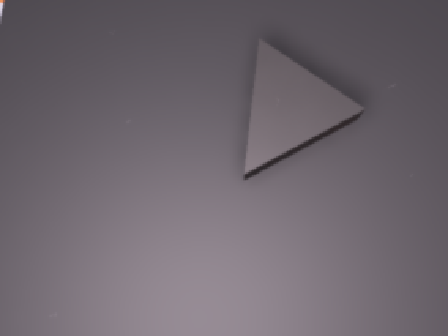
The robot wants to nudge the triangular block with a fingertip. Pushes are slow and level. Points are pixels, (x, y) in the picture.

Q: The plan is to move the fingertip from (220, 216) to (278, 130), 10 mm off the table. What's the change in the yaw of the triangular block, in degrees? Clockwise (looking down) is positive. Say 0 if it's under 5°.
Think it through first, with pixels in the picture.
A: In the picture, it goes mostly up.
The center of mass is at (287, 112).
The push's line passes through the center of mass.
Pushing up, through the center of mass, slides it with almost no turn.
Answer: 0
